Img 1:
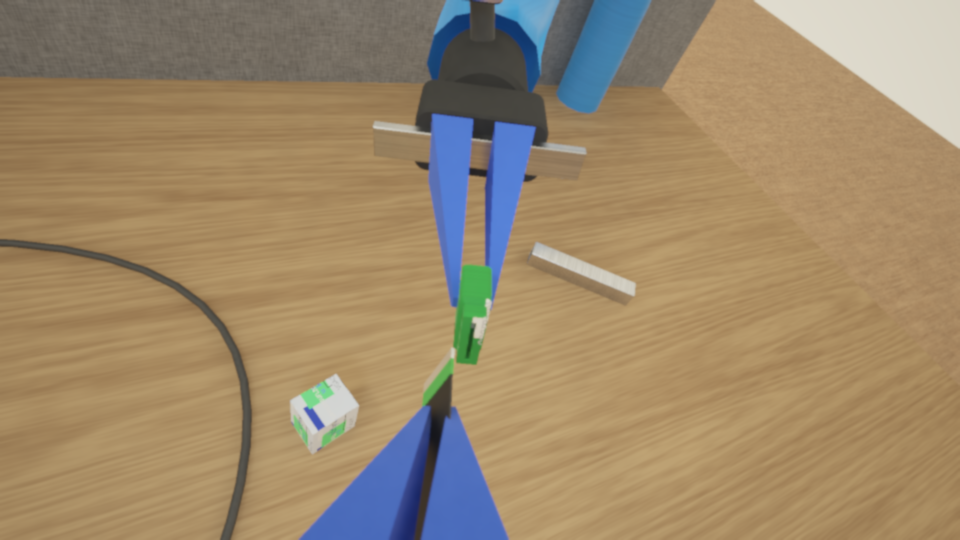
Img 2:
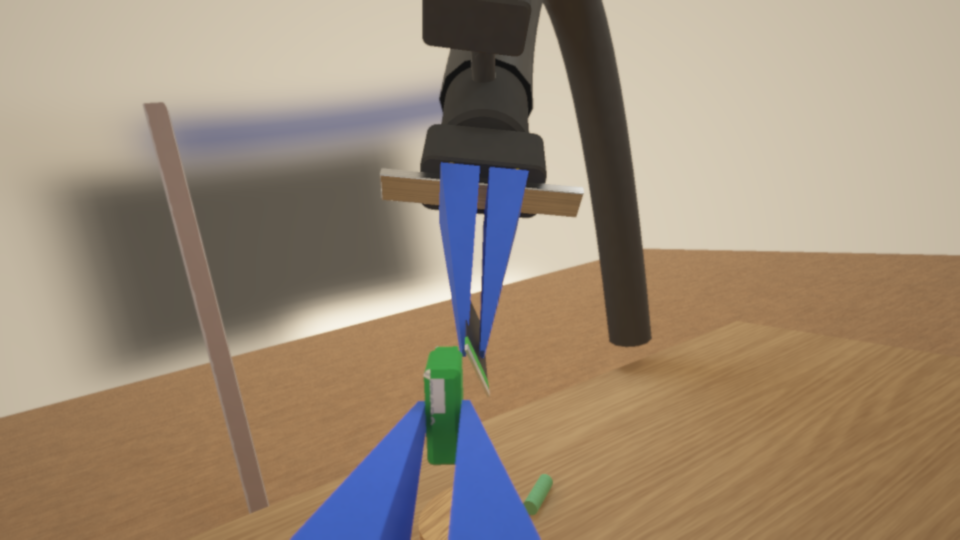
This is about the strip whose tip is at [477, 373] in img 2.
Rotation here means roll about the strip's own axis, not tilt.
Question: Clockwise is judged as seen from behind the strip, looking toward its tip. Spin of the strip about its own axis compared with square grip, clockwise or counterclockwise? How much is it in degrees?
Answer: clockwise, 28 deg
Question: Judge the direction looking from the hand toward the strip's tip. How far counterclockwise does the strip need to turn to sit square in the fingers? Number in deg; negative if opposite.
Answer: 28
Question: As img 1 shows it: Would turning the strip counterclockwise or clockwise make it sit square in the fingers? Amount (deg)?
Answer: counterclockwise, 28 deg
